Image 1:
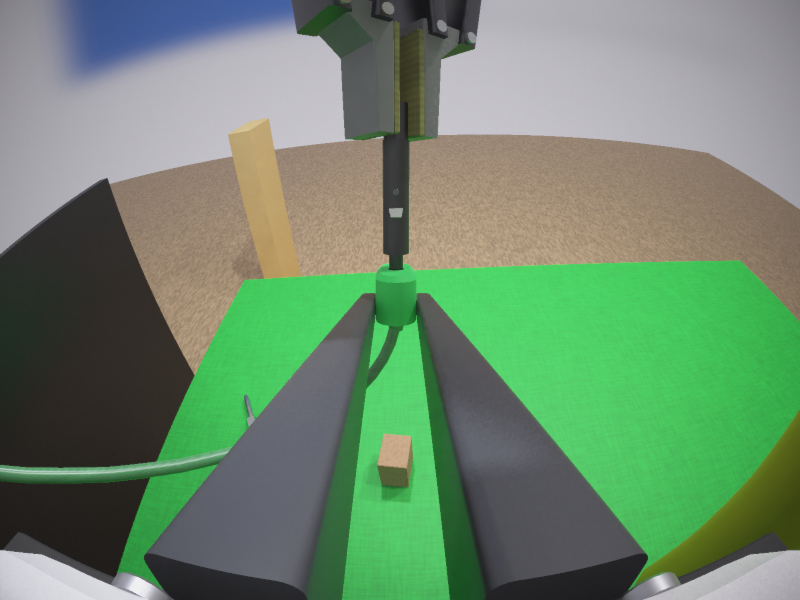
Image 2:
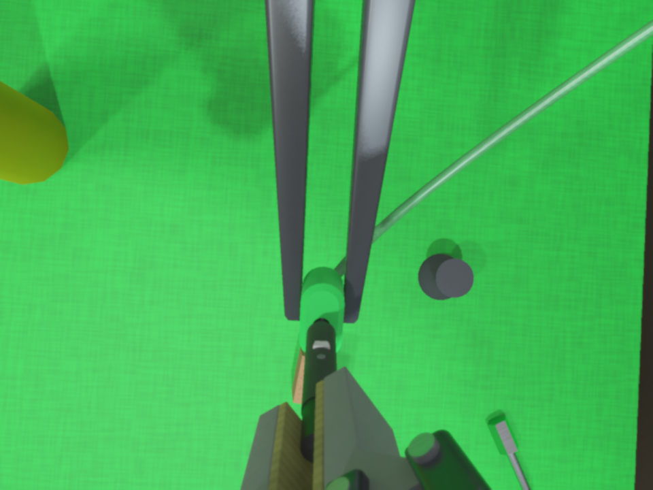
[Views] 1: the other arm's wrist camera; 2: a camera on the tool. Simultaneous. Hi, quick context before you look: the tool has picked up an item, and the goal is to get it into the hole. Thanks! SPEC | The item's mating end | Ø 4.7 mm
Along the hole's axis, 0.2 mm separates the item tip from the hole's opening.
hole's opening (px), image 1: [396, 268]
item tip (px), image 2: [321, 326]
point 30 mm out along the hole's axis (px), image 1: [396, 180]
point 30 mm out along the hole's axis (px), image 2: [320, 379]
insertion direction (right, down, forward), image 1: [0.00, 0.96, 0.26]

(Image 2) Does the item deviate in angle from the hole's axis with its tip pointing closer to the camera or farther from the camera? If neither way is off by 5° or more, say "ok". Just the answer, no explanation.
ok
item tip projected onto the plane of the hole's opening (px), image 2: [321, 326]
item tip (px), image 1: [396, 268]
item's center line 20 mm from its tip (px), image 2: [320, 360]
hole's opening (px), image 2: [321, 325]

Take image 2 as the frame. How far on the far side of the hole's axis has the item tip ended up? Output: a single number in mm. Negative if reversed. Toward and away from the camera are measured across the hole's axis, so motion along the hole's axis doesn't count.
0.1
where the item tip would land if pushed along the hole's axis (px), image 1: [396, 268]
